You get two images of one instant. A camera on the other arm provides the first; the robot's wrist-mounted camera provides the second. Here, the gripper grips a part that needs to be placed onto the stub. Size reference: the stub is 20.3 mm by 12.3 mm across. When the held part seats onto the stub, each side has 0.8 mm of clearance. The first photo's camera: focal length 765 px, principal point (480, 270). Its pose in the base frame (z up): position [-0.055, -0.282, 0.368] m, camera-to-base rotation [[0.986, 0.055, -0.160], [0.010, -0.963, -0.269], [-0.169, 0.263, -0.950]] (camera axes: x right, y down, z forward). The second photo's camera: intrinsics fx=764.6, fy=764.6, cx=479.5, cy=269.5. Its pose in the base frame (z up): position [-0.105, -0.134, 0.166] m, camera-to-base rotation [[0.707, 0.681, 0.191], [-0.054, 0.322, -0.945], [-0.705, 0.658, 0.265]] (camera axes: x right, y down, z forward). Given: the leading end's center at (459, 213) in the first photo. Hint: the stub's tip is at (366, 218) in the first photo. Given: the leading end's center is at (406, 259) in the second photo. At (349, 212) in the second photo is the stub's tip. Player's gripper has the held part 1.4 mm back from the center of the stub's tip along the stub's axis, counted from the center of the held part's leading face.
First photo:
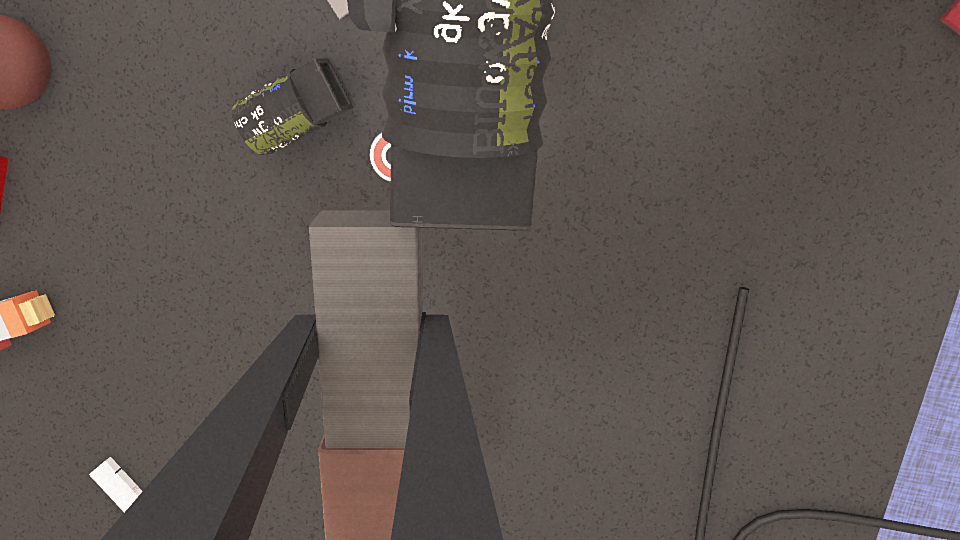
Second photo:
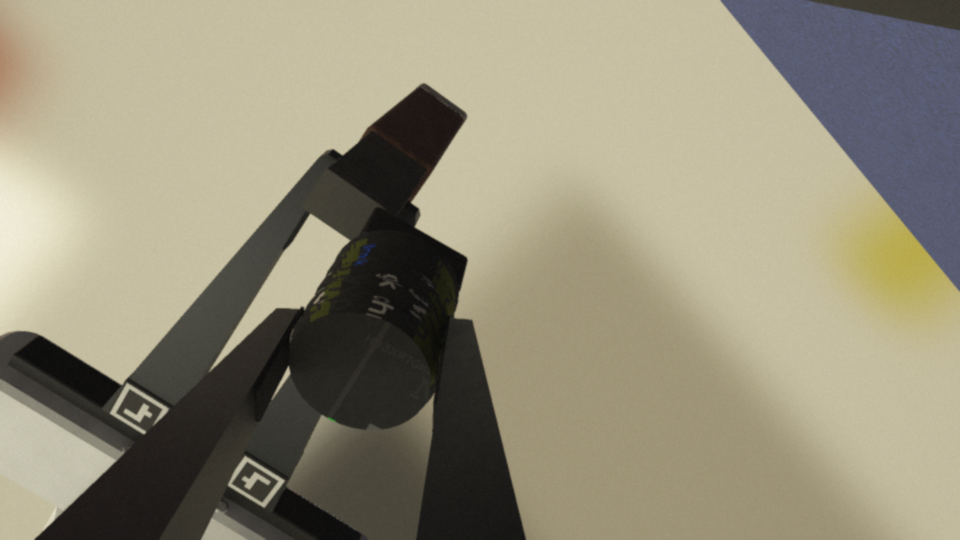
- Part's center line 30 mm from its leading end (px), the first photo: (466, 53)
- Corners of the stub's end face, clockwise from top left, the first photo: (320, 210), (421, 210), (416, 227), (308, 227)
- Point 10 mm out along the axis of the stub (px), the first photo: (364, 167)
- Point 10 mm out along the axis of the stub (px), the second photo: (338, 224)
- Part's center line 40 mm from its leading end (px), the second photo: (370, 346)
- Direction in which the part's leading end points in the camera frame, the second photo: [0.09, -0.45, 0.89]
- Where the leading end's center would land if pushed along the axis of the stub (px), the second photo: (407, 257)
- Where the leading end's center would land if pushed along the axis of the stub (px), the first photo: (459, 220)
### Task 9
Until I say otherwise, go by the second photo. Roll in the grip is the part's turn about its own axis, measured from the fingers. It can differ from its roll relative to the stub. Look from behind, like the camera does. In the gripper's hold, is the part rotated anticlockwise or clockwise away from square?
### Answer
It's rotated clockwise by 28 degrees.
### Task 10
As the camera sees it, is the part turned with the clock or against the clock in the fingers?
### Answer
with
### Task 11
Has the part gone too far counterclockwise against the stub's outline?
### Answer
Yes
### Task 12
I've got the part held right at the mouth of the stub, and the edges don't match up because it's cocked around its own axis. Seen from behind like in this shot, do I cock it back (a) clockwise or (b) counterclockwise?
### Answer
a
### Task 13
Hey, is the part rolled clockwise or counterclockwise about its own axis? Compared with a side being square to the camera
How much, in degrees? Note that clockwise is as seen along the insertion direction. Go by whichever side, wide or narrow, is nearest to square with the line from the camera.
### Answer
Clockwise, 8 degrees
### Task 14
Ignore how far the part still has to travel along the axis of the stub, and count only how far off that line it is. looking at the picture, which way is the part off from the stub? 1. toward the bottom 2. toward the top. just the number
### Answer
1
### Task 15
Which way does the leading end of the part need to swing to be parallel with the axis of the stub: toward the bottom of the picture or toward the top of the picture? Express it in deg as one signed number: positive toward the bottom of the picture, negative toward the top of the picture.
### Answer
5
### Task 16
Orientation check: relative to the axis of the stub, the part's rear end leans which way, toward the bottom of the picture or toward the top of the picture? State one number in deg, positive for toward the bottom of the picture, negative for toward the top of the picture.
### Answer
5
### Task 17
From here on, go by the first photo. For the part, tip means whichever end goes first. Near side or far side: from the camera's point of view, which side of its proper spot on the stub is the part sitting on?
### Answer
Near side
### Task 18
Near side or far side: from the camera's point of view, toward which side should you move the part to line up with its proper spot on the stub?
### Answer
Far side
